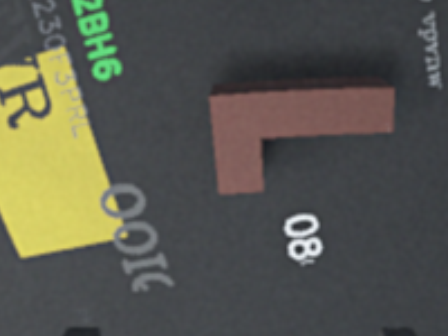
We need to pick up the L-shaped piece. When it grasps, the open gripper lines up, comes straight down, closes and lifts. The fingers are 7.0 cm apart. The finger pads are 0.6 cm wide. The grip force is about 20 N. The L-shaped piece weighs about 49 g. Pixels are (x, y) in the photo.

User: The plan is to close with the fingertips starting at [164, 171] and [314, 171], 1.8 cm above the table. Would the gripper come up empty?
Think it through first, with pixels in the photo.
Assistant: Way in: clear.
The fingers overlap it by 0.7 cm from their tips.
Width at the pads: 2.0 cm
Once gripped, the pads press on it head-on.
Weight: about 49 g
Center of mass: [285, 118], 3.2 cm horizontally from the middle of where it's gripped
The pads can hold that.
Answer: No
